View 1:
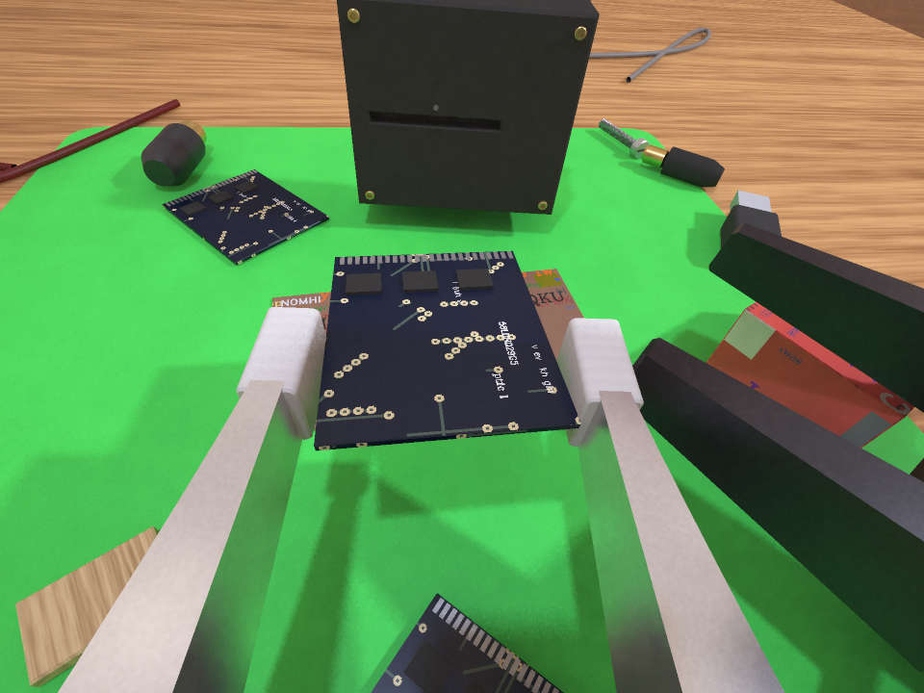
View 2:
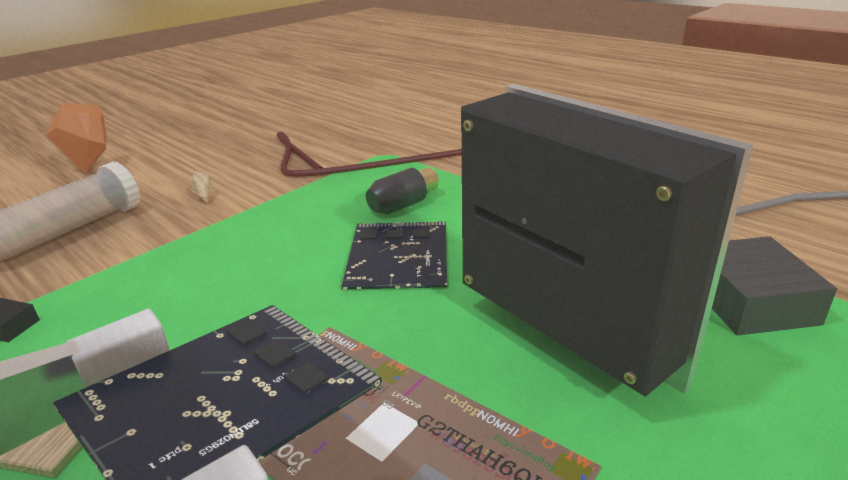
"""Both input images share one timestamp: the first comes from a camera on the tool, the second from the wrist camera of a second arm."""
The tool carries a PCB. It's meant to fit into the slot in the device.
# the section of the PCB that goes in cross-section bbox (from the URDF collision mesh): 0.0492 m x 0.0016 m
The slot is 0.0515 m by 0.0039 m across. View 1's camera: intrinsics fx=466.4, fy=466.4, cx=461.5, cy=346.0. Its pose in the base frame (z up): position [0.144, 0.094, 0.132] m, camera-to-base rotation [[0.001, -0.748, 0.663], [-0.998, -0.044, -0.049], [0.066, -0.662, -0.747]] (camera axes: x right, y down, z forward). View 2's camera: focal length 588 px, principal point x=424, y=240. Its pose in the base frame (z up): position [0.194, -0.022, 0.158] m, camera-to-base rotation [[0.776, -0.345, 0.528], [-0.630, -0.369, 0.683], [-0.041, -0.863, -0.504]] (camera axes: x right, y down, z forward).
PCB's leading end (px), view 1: x=426, y=256
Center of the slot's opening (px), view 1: x=435, y=121
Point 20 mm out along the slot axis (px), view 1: x=433, y=145
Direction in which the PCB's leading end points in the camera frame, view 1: [-0.13, -0.68, 0.72]
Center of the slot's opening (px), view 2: x=523, y=234
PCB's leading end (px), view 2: x=322, y=340
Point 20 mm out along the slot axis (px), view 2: x=483, y=254
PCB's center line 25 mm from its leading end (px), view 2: x=244, y=381
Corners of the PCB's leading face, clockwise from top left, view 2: x=273, y=305, x=380, y=376, x=381, y=381, x=274, y=309
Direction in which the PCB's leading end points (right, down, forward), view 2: [0.69, -0.31, 0.66]
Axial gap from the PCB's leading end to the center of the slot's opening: 83.2 mm
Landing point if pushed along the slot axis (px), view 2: x=524, y=238
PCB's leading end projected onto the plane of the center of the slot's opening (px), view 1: x=437, y=126
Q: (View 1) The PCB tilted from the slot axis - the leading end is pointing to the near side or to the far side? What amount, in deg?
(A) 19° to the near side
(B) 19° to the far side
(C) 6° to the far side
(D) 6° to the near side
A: C
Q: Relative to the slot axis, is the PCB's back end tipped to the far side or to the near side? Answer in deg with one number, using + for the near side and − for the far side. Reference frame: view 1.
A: +6
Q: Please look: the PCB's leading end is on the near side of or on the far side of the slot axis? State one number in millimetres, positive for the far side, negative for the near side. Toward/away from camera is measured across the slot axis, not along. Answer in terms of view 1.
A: +1.5
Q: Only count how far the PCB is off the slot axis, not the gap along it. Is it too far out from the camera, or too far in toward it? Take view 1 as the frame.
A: Too far out from the camera, 1.5 mm.
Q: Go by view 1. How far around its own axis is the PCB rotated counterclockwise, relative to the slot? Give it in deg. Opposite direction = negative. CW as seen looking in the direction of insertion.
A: +1
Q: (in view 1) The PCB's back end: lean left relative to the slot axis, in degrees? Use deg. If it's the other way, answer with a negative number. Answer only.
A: -7
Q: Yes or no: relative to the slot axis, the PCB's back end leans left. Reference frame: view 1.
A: No
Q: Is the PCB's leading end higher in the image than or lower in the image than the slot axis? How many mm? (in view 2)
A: 1.6 mm lower
